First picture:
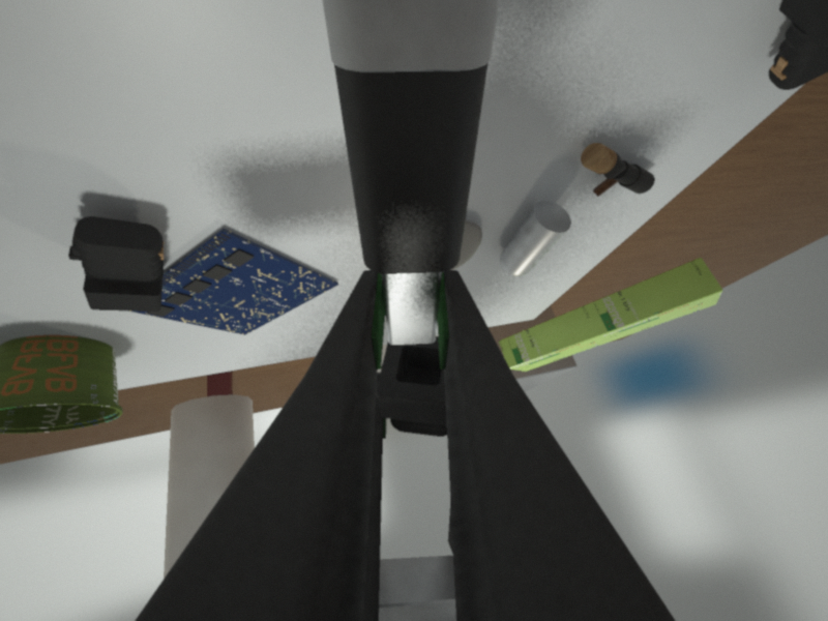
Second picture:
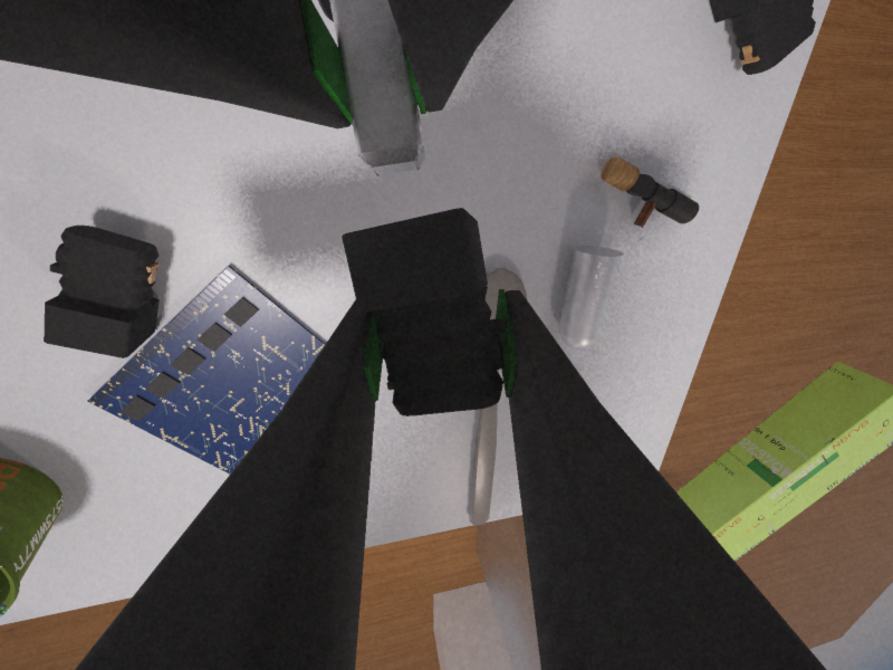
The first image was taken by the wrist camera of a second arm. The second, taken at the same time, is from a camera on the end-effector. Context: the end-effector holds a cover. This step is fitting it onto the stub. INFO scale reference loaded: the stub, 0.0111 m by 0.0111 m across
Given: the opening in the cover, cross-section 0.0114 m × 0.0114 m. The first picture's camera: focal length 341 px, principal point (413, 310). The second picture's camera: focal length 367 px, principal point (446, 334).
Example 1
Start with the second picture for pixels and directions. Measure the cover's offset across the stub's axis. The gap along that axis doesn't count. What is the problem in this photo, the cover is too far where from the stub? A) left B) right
B
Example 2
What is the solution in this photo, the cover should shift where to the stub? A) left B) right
A
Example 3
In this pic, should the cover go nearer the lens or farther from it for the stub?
Farther
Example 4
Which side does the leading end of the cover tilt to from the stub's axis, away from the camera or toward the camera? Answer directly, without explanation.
Away
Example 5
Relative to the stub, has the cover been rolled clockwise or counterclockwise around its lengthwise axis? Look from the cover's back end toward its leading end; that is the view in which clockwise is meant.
Counterclockwise
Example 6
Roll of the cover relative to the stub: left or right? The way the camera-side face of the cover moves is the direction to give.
Left
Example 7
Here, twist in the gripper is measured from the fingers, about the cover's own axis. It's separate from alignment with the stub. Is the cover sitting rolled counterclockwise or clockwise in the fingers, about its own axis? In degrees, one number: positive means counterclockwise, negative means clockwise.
12
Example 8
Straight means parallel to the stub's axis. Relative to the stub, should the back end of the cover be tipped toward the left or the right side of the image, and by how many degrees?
Toward the left side, 2 degrees
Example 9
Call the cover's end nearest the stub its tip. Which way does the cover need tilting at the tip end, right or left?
Right
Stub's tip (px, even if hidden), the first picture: (411, 329)
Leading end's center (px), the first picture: (420, 364)
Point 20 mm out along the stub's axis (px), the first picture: (411, 369)
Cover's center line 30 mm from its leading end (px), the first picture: (422, 415)
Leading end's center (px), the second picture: (416, 226)
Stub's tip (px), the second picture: (395, 168)
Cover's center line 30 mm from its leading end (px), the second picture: (446, 386)
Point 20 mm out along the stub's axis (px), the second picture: (413, 279)
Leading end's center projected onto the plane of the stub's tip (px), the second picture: (405, 161)
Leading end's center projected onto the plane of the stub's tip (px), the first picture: (420, 342)
